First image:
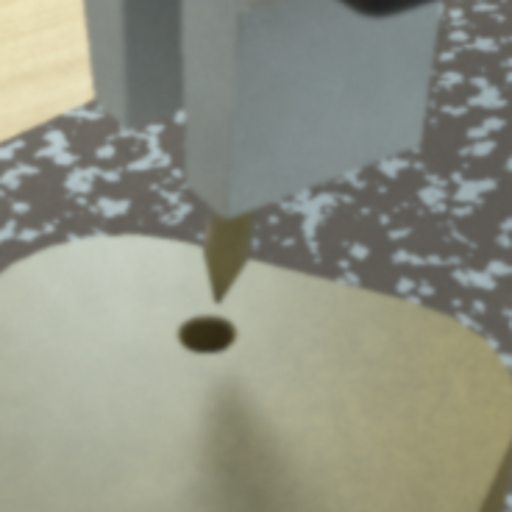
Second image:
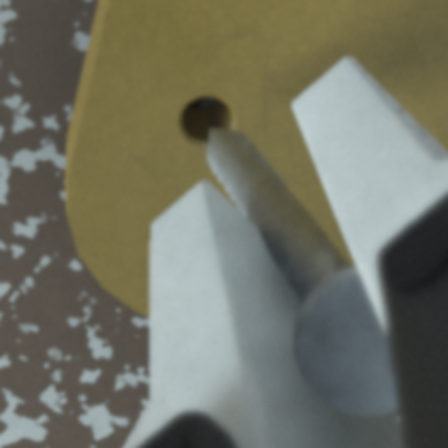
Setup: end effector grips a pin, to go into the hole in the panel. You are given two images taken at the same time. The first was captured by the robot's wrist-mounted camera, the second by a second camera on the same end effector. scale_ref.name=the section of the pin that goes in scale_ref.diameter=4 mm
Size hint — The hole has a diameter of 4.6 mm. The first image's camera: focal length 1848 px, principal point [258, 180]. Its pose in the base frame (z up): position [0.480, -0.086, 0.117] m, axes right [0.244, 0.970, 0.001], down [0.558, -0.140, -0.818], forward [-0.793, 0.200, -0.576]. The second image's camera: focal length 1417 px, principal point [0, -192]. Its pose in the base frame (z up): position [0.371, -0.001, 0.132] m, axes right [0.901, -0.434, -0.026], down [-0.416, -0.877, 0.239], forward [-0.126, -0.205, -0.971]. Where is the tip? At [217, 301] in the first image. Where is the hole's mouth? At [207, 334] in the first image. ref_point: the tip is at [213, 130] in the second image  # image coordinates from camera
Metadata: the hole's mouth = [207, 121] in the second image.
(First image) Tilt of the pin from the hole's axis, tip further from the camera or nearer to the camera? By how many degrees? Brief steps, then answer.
If it were straight, the pin would be seen about 51° from end-on
It's seen about 44° from end-on
Its rear end leans 51 - 44 = 7° nearer to the camera, so its tip points further from the camera
Answer: further, 7 degrees
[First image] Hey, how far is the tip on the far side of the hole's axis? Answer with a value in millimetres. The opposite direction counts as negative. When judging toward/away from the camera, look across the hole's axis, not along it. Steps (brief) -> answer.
The first image: tip at [217, 301], hole at [207, 334]
The second image: tip at [213, 130], hole at [207, 121]
Let g be the gap along the axis, d the offset away from the first image's camera, and s the offset to the right in the first image
s ≈ 1.0 mm
In the first image it looks 2.8 mm out along the axis: 0.77 g + 0.64 d = 2.8
In the second image it looks 0.3 mm across the axis (right is positive): -1.0 d + 0.03 s = 0.3
Solving: g = 3.9 mm, d = -0.3 mm
Answer: -0.3
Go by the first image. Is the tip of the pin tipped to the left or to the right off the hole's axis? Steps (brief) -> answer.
Tip at [217, 301]
10 mm back along its center line: [232, 217]
If it were straight, that would be at [216, 206]
The difference has a component of 15.9 px to the right
At about 12.21 px/mm, that's 15.9 / 12.21 = 1.3 mm
Its rear end leans asin(1.3 / 10) = 7° that way, so its tip points to the left
Answer: left
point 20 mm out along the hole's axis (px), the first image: [203, 142]
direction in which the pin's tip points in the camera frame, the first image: [-0.13, 0.73, 0.67]
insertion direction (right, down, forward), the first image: [0.00, 0.82, 0.58]
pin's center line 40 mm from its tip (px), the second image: [366, 337]
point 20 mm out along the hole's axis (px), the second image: [237, 239]
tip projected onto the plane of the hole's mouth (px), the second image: [208, 111]
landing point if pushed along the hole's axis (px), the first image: [218, 336]
